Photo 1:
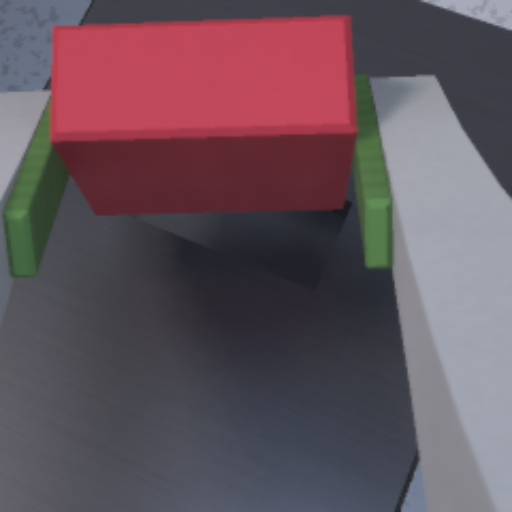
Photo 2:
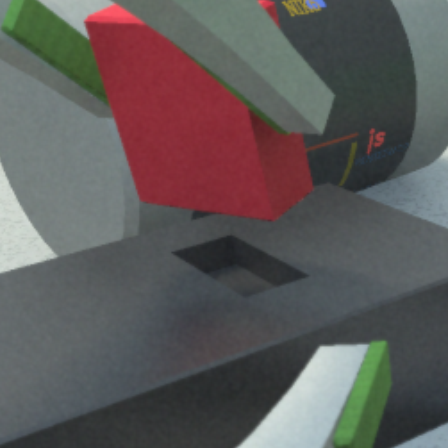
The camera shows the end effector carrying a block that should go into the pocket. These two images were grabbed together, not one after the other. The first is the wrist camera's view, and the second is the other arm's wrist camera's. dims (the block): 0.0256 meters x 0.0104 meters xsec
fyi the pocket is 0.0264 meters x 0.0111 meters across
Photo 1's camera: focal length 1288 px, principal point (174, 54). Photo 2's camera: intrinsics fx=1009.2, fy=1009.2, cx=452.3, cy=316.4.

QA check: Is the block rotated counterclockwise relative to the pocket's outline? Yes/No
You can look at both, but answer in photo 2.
Yes
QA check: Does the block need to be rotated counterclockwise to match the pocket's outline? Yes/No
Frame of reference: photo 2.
No
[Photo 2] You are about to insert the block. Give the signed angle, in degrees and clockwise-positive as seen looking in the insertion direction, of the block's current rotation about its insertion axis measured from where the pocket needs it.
-24.6°
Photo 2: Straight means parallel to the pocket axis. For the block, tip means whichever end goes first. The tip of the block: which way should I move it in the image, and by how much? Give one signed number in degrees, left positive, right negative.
4.8°
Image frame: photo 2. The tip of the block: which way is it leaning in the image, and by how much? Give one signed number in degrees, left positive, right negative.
-4.8°
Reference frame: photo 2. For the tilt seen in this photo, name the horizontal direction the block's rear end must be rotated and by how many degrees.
Right, 4.8°
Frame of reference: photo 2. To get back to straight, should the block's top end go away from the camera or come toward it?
Away
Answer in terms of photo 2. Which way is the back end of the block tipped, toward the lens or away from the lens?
Toward the lens
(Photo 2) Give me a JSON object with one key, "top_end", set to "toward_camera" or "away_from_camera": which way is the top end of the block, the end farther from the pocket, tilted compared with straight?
{"top_end": "toward_camera"}
